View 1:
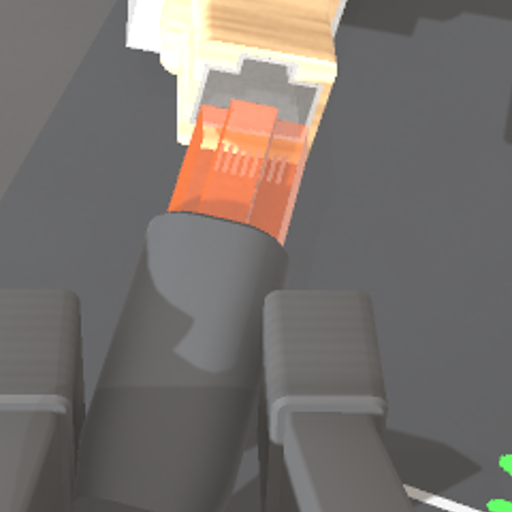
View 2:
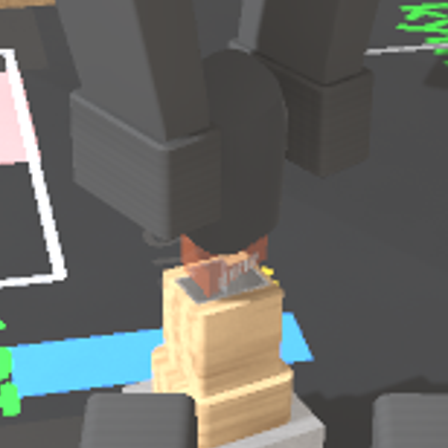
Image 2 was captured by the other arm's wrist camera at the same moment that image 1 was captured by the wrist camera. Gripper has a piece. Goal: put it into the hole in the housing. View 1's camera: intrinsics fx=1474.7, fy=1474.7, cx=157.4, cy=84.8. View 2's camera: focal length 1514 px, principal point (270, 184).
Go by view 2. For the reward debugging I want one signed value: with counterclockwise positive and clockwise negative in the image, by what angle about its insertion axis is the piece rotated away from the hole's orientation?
12°
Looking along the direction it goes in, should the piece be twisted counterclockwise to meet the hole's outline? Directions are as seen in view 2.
No.
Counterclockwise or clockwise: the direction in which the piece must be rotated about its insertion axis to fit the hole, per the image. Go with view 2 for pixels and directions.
clockwise
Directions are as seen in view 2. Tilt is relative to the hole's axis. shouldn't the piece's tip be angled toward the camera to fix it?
yes
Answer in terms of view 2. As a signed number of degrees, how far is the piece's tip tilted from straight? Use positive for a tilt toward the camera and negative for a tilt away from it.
-26°
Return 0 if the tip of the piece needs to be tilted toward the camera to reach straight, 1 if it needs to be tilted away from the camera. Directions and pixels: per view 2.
0
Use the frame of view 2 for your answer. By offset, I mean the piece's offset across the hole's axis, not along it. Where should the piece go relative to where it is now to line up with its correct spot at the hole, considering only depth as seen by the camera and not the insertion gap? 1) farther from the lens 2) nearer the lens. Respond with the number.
1
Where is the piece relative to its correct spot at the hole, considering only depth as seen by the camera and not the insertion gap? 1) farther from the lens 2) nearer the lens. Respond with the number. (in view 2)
2
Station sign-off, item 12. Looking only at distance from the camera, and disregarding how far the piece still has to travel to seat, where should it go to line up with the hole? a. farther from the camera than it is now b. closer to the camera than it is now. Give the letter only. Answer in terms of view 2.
a
